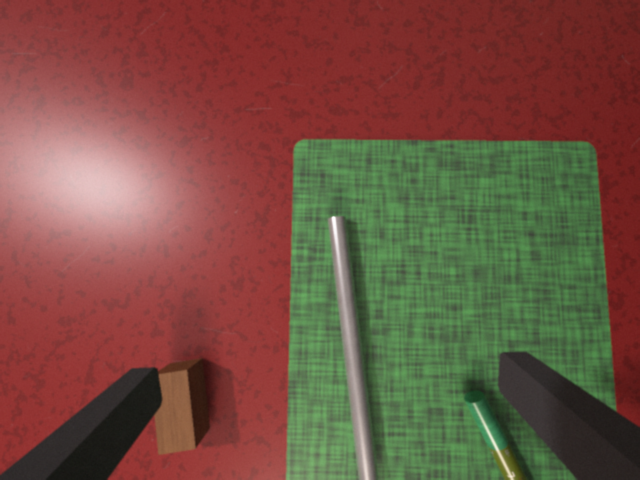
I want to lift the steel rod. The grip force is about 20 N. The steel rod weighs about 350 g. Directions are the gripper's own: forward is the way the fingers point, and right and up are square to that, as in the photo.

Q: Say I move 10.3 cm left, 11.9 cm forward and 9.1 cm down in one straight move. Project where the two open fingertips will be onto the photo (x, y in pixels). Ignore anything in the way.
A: [131, 390] and [259, 385]

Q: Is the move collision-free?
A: Yes

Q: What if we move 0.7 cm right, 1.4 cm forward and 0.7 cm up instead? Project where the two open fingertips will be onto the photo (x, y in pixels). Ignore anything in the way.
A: [202, 336] and [494, 323]

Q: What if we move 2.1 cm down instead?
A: [170, 445] and [494, 432]
